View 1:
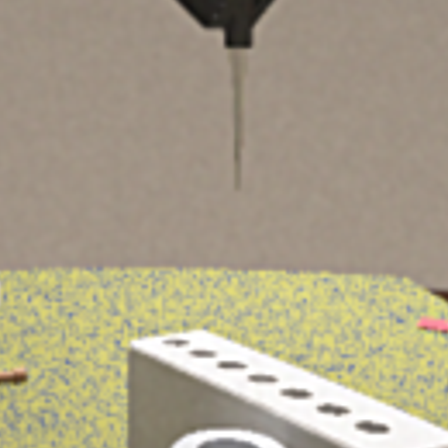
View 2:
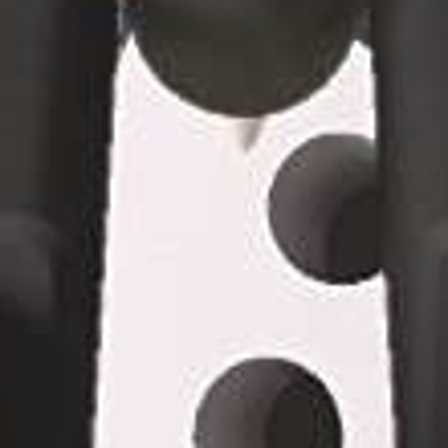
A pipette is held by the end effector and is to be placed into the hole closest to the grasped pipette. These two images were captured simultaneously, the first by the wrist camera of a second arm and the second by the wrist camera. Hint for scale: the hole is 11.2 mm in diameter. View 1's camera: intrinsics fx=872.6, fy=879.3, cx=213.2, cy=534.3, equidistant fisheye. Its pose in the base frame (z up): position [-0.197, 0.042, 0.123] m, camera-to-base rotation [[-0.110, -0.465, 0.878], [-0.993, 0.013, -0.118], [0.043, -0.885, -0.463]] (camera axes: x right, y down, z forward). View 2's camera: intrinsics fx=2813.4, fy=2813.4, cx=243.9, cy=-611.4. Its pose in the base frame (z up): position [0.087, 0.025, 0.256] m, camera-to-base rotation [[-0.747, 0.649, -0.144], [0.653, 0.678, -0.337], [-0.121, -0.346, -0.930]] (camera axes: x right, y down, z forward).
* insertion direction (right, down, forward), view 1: [-0.04, 0.89, 0.46]
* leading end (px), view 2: (244, 142)
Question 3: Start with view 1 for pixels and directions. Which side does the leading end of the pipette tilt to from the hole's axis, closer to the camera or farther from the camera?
farther
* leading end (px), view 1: (238, 190)
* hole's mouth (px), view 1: (231, 365)
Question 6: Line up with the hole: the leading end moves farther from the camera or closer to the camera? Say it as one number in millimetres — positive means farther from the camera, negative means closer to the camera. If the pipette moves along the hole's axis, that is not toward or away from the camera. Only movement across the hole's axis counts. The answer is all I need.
0
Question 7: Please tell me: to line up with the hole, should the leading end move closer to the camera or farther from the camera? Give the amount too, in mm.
0 mm
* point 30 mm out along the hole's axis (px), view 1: (236, 280)
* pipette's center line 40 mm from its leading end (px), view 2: (244, 29)
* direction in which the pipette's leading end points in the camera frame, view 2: [0.00, 0.37, 0.93]
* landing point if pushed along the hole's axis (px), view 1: (229, 365)
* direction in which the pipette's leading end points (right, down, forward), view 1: [0.01, 0.83, 0.56]
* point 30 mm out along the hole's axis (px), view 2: (299, 173)
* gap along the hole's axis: 60 mm
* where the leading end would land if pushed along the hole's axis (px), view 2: (341, 220)
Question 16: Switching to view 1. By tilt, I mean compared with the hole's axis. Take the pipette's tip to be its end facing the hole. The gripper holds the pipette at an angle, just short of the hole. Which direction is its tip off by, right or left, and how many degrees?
Right, 2.8 degrees
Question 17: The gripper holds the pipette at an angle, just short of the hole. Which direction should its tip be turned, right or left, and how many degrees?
Left, 2.8 degrees
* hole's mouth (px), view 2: (340, 208)
